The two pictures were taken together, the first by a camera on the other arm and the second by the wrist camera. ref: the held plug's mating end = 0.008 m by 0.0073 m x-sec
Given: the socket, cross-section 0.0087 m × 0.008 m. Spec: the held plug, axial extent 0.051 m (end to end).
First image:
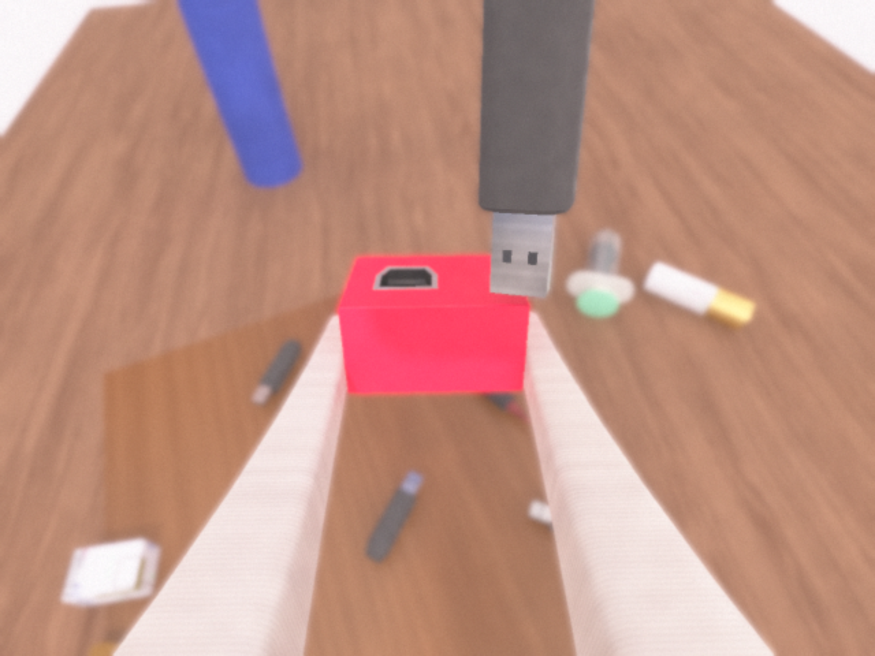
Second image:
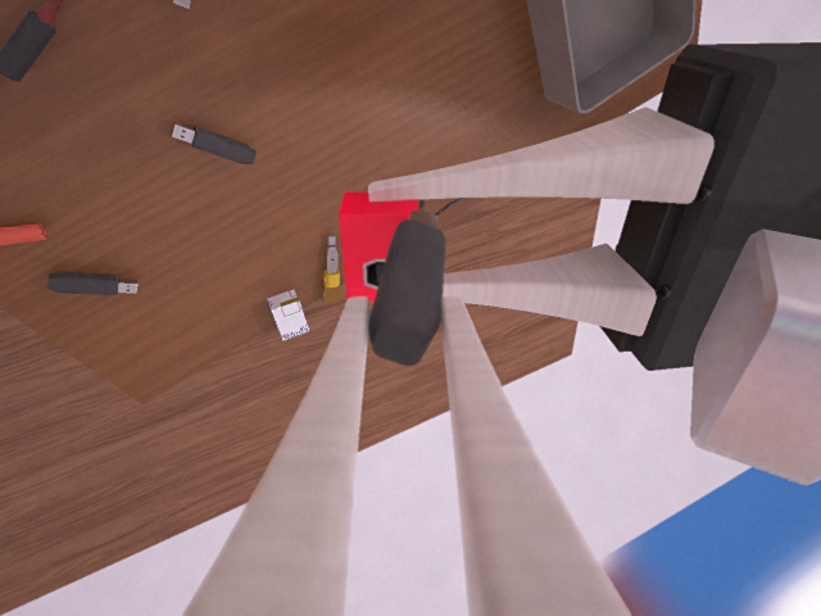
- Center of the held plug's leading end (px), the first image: (521, 289)
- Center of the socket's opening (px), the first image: (406, 277)
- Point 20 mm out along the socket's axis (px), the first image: (401, 155)
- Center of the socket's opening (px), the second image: (380, 274)
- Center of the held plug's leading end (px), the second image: (420, 224)
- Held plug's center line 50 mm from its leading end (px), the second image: (400, 341)
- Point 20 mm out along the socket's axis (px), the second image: (377, 314)
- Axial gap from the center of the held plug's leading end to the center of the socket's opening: 3 mm
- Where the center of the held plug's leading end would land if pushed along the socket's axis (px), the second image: (420, 219)
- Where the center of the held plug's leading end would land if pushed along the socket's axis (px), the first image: (520, 305)
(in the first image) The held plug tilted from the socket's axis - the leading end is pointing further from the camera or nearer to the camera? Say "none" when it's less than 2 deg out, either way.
Nearer
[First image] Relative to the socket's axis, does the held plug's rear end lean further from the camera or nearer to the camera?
Further
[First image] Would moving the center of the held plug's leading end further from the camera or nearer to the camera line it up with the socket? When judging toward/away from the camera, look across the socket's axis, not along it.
Further
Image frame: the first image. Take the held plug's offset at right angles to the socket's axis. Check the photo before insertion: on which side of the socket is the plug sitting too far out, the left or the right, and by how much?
The right, 18 mm
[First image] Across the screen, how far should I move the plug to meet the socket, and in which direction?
18 mm to the left
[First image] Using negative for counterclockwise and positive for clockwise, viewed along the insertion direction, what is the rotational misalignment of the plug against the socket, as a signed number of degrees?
+20°
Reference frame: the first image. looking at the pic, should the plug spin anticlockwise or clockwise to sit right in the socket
anticlockwise
